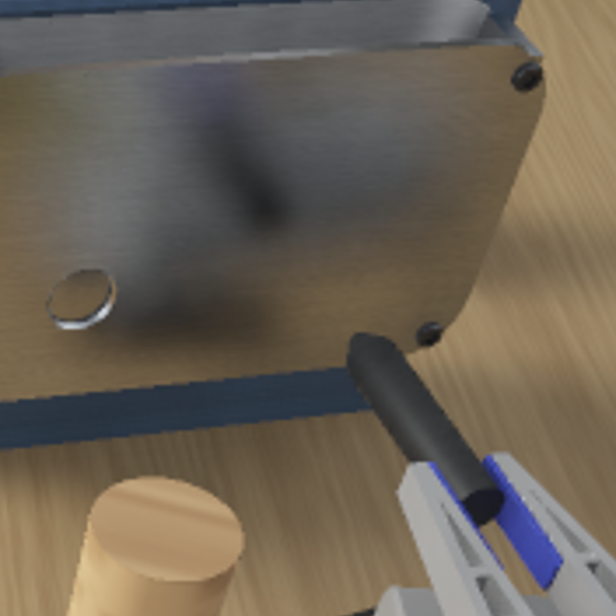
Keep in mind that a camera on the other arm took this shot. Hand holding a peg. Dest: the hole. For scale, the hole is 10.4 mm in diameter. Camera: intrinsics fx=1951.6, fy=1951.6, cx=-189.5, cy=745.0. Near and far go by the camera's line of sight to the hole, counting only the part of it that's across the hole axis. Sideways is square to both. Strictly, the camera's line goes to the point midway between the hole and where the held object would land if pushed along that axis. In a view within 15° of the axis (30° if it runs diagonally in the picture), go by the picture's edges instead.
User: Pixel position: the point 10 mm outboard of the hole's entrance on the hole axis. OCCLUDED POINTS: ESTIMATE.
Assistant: [103, 337]

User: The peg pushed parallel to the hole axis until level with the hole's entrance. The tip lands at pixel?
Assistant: [317, 281]

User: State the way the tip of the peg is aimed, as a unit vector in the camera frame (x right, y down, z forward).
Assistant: [-0.25, -0.74, 0.63]

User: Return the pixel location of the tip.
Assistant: [357, 339]

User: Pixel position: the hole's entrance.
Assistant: [81, 299]

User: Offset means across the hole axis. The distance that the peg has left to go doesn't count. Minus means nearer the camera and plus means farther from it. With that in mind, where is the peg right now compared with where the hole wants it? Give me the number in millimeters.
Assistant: +25.7 mm

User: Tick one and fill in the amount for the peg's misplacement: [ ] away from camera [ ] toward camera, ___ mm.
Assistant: Away from camera, 25.7 mm

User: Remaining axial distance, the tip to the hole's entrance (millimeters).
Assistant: 15.4 mm

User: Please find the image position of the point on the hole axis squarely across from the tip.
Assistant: [115, 359]
